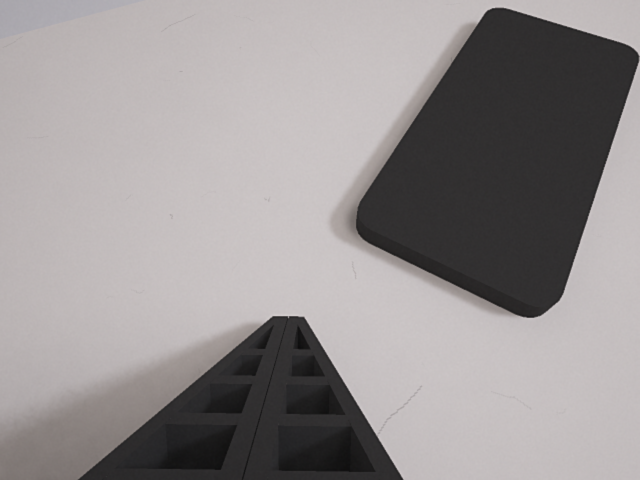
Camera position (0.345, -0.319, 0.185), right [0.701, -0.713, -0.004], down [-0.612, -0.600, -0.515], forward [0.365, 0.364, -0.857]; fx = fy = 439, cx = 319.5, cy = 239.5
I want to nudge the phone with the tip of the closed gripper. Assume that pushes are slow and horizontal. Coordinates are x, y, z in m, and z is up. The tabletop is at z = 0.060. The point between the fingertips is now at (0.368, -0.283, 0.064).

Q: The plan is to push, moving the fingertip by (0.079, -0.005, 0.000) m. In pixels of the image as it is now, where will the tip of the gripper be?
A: (463, 186)

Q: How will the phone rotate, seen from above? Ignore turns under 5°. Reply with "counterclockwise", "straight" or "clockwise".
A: straight

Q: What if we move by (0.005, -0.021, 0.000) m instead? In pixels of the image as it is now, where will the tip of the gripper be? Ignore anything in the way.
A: (355, 372)
